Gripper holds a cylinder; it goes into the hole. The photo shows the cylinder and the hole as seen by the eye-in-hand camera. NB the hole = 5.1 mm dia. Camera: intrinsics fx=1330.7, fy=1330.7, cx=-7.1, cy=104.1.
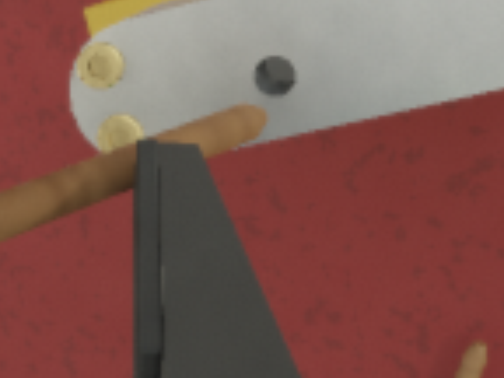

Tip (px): (258, 116)
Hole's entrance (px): (274, 76)
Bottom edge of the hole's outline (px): (274, 96)
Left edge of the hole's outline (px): (253, 75)
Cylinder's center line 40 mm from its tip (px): (15, 210)
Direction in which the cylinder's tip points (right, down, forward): [0.70, -0.21, 0.68]
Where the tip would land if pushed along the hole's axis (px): (273, 96)
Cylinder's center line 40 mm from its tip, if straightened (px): (199, 198)
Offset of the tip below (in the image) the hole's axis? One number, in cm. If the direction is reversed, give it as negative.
0.26
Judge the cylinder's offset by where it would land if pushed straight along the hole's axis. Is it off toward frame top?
No
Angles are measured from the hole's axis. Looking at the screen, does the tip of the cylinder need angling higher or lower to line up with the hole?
Lower
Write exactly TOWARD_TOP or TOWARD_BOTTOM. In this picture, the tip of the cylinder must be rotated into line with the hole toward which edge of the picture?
TOWARD_BOTTOM
